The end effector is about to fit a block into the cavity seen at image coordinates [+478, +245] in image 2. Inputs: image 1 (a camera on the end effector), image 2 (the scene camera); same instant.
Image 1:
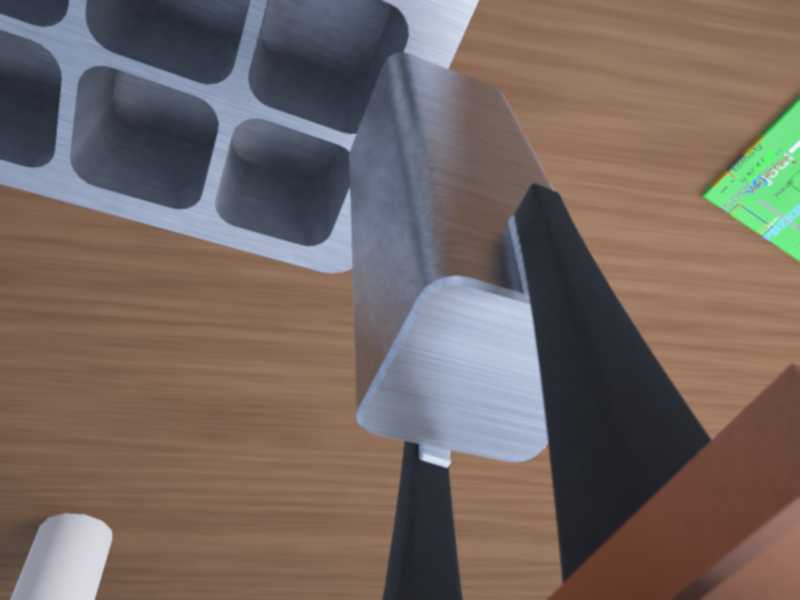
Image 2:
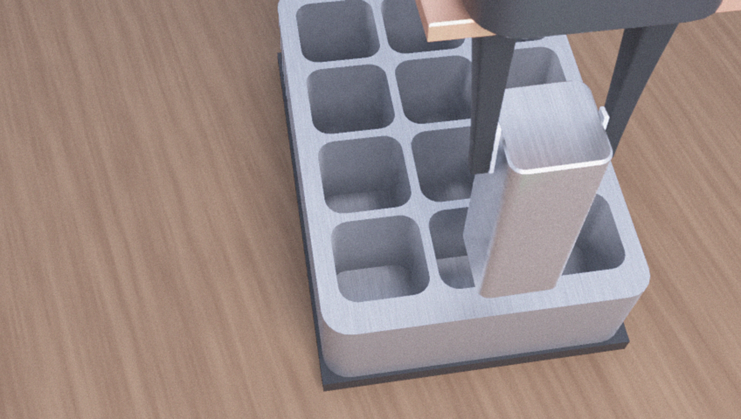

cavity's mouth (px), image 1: (327, 57)
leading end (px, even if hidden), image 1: (425, 129)
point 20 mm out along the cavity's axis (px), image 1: (327, 81)
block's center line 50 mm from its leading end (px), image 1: (452, 237)
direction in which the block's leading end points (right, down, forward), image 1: [-0.07, -0.63, 0.77]
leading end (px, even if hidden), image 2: (509, 257)
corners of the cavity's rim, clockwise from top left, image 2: (425, 211), (511, 201), (533, 279), (442, 291)
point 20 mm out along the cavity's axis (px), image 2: (484, 222)
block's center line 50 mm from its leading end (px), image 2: (530, 191)
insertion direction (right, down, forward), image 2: [-0.03, 0.51, 0.86]
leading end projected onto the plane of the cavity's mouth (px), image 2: (495, 296)
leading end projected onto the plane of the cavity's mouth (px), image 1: (411, 82)
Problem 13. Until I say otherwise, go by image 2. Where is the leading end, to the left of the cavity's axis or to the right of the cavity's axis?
right
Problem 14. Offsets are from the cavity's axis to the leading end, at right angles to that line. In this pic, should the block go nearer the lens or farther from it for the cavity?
Farther
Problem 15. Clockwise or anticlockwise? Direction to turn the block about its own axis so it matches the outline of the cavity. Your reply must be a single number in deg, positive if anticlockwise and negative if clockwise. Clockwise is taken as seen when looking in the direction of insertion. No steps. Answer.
-0.1
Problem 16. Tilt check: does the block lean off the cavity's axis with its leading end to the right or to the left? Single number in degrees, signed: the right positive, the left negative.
+1.2
